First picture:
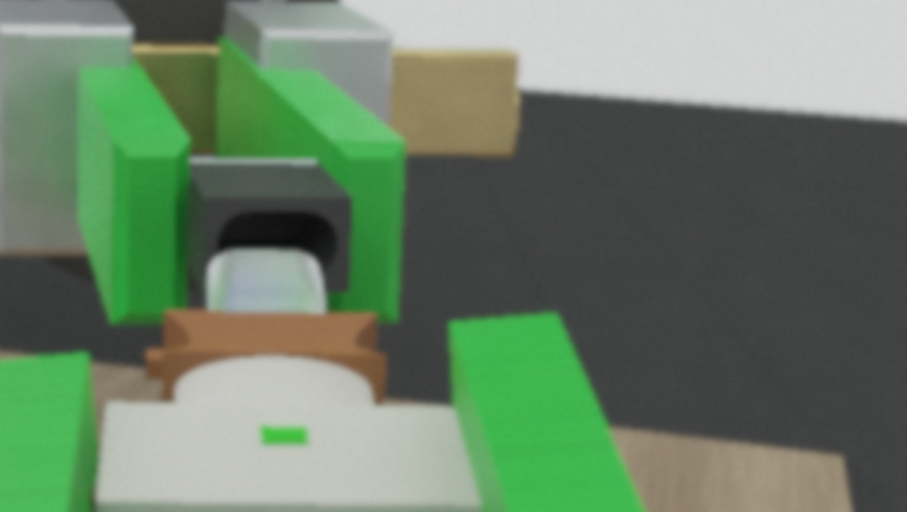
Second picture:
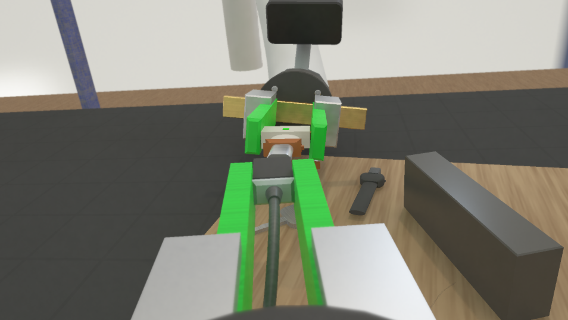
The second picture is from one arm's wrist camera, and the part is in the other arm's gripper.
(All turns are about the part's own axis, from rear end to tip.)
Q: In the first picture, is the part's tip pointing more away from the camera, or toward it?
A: away
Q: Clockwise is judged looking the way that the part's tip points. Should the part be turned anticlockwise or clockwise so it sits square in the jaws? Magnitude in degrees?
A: anticlockwise, 6 deg
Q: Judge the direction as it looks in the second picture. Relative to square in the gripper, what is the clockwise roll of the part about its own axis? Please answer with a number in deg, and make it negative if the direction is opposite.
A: -6
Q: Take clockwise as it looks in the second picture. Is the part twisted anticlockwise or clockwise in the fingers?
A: anticlockwise
